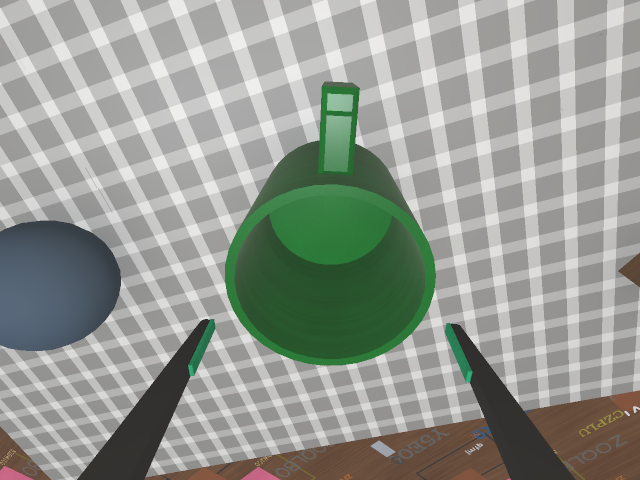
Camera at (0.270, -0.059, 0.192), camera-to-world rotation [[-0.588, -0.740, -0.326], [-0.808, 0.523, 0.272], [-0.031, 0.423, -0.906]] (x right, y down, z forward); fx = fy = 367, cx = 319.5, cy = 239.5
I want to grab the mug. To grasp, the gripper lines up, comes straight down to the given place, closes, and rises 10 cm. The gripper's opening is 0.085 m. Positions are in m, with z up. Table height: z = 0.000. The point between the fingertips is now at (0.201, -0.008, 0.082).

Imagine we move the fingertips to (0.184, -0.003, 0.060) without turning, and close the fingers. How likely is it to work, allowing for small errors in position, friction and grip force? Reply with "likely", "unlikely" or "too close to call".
unlikely

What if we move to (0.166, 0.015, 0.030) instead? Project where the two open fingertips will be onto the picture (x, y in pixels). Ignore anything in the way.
(255, 324) and (411, 327)

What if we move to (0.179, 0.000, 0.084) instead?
(236, 373) and (454, 378)
